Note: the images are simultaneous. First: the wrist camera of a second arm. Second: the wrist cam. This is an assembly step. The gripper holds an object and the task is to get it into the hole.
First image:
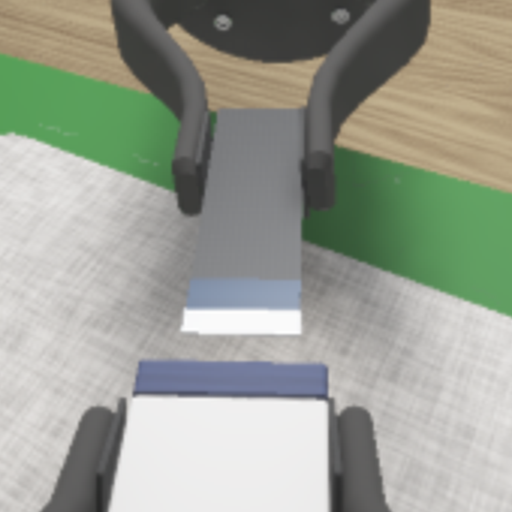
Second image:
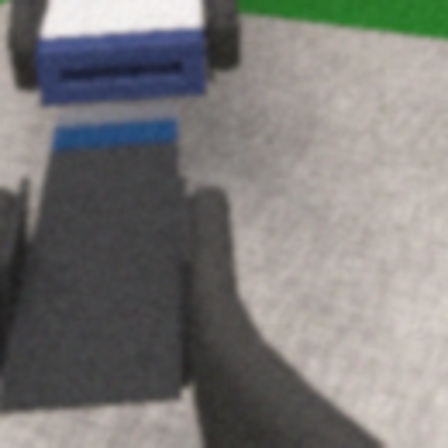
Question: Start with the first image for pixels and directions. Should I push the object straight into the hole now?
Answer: Not yet. Shift the object 1.1 mm nearer to the camera. Then push it straight in.

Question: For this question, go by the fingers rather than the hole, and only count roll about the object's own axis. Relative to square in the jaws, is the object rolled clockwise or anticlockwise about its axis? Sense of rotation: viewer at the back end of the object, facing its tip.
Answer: anticlockwise
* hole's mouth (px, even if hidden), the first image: (234, 382)
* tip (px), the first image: (240, 334)
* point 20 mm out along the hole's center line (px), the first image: (244, 269)
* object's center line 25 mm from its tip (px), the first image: (251, 212)
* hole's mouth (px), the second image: (121, 73)
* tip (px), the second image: (117, 110)
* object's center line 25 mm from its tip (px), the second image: (107, 215)
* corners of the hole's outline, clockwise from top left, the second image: (60, 71), (182, 62), (183, 76), (61, 85)
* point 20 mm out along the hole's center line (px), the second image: (114, 144)
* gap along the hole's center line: 8.8 mm
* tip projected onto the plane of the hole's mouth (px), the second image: (120, 81)
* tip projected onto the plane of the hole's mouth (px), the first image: (235, 388)
